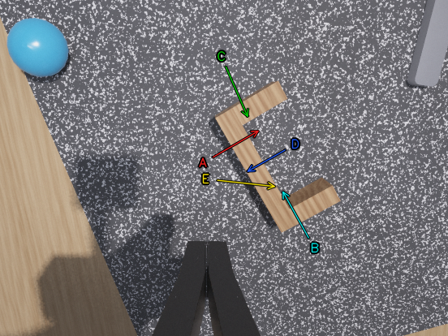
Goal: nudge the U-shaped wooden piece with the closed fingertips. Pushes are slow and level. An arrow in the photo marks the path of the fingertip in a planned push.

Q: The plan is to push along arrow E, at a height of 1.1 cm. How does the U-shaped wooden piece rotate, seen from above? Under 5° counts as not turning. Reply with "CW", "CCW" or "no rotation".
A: CCW

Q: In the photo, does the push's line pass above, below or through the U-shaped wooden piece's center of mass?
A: Below it

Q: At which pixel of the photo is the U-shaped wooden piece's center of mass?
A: [267, 162]

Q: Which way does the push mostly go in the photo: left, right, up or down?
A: right

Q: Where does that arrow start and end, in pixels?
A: From [217, 180] to [274, 186]
